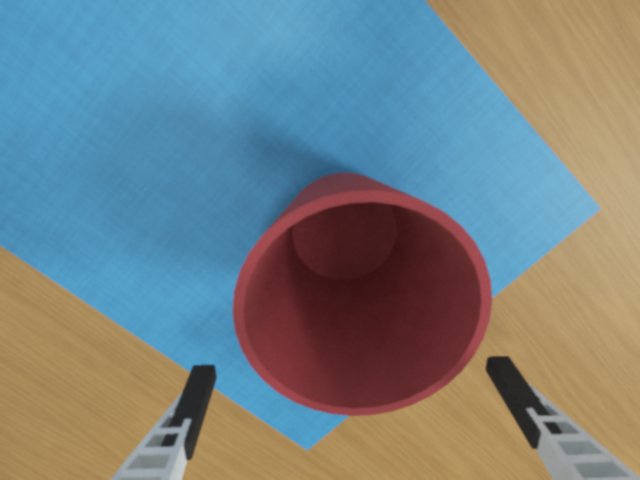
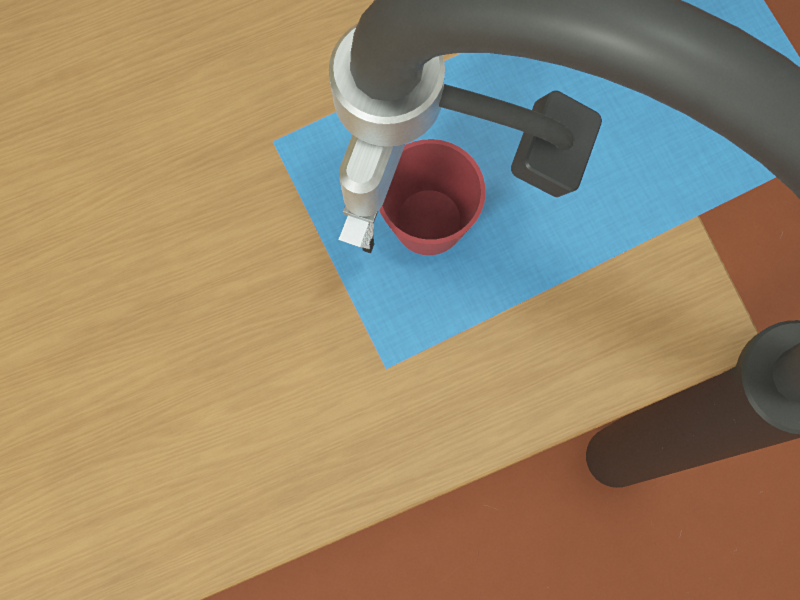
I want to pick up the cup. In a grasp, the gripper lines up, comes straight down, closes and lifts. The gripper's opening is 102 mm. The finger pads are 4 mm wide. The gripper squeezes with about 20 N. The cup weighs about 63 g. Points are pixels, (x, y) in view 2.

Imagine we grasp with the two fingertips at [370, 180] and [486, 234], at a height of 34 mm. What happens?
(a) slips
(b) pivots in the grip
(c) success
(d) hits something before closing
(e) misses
c
